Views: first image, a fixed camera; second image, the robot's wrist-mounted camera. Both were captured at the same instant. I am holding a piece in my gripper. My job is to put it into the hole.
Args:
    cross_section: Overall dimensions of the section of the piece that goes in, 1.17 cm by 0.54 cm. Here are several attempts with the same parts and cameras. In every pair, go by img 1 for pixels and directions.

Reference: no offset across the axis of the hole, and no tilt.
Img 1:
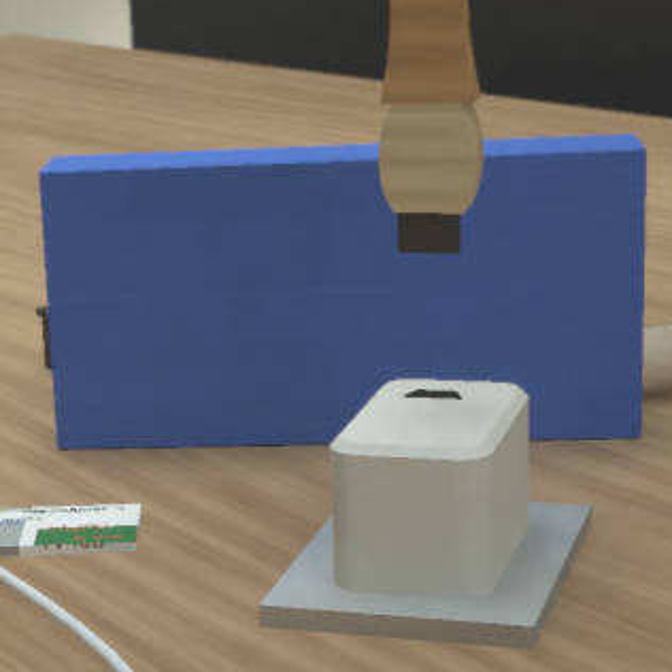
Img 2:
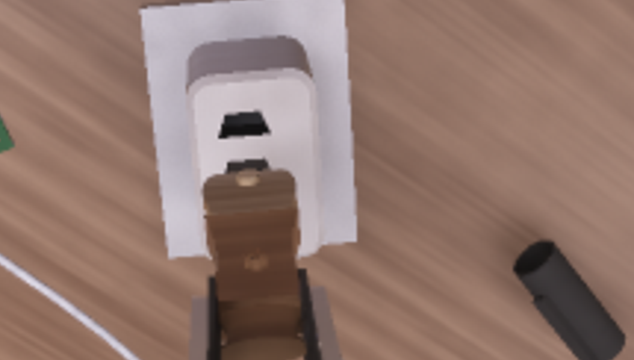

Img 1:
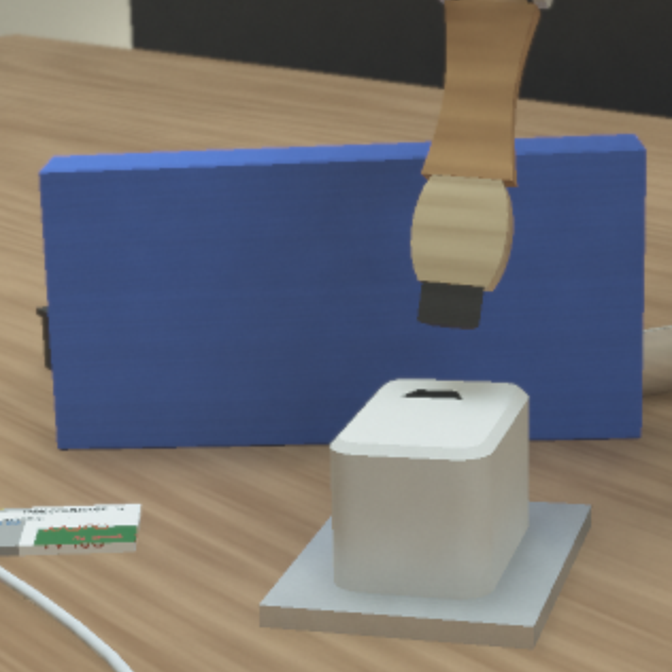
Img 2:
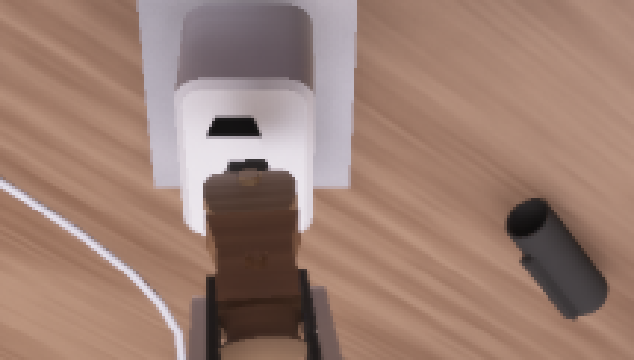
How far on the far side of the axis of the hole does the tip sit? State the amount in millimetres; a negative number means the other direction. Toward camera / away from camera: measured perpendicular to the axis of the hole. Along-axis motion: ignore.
-1.0
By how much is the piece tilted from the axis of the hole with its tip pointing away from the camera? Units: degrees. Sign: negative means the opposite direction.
-20
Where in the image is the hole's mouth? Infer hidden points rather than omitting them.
(434, 394)

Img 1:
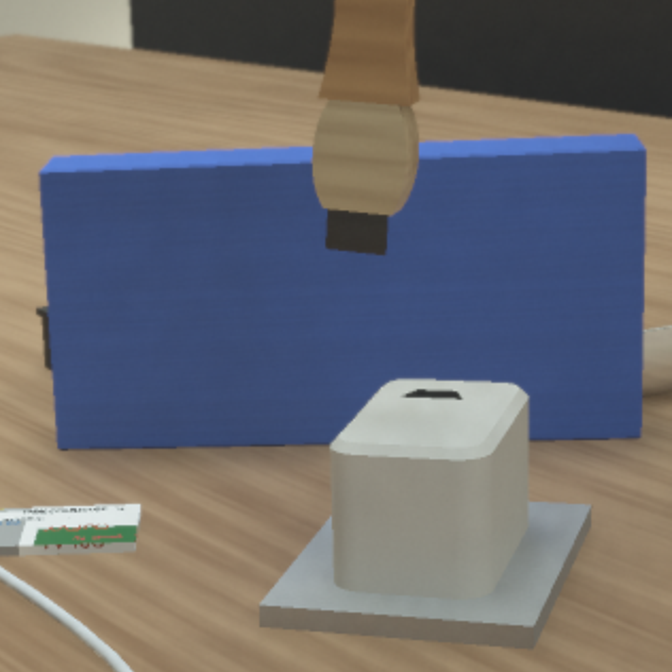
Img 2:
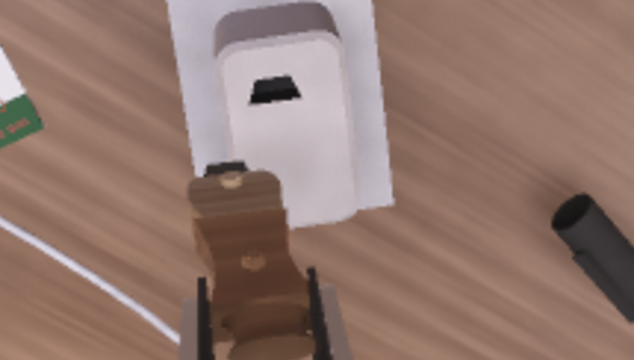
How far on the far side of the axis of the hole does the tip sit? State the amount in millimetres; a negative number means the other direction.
-3.4
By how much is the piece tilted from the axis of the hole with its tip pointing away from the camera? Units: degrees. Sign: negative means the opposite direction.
1
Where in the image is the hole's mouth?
(434, 394)

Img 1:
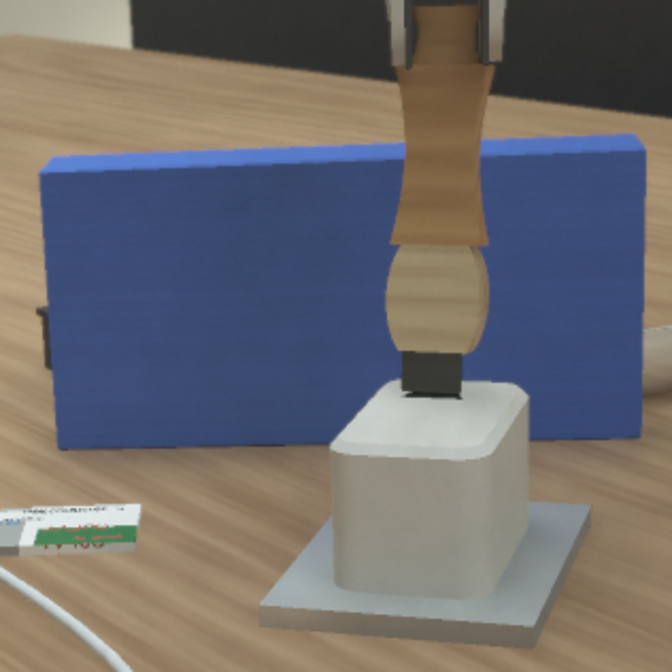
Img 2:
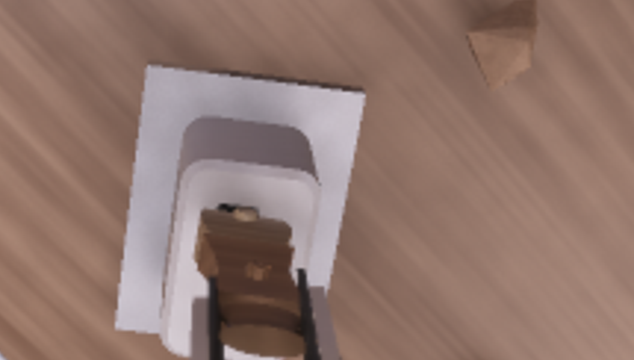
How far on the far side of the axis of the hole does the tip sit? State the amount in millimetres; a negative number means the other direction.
0.1
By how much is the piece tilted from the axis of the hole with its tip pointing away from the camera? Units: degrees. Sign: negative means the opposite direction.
-9
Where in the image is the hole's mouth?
(434, 394)

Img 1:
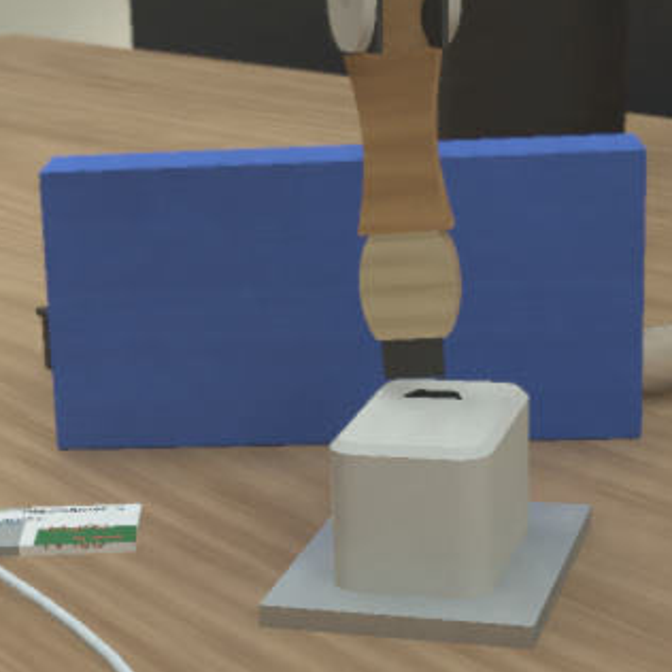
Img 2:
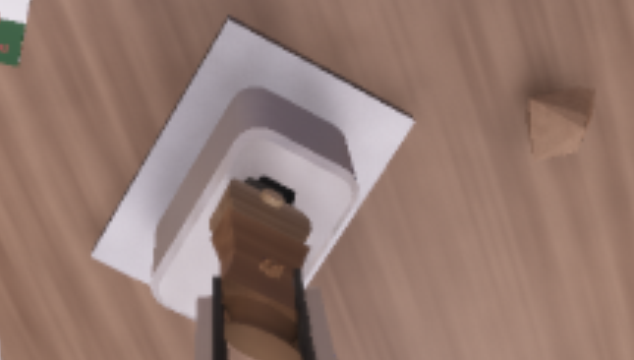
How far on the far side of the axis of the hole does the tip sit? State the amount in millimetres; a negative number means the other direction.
0.6
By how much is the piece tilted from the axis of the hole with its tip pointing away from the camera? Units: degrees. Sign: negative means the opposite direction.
-5
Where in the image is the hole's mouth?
(434, 394)

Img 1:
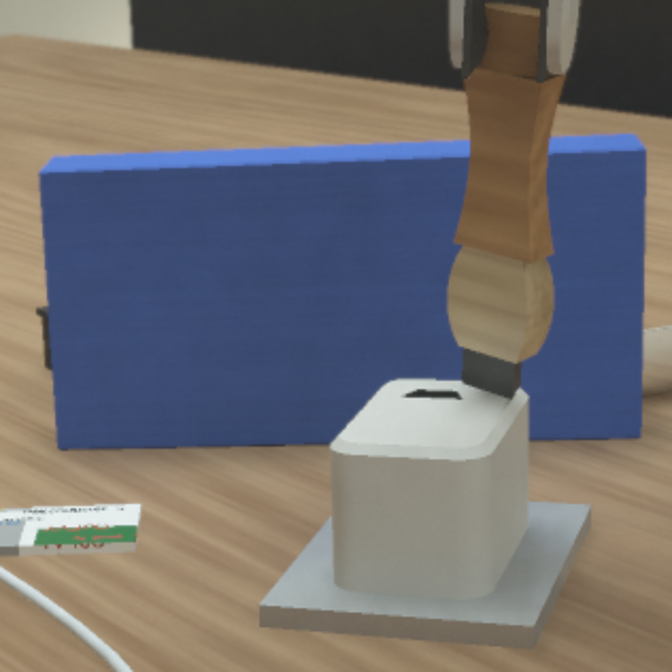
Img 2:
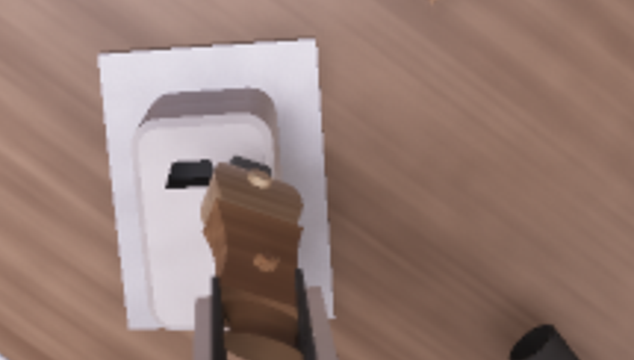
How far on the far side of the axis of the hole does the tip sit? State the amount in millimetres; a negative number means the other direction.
-2.0
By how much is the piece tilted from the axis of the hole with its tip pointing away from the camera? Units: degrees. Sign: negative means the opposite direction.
8
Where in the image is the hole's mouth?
(434, 394)
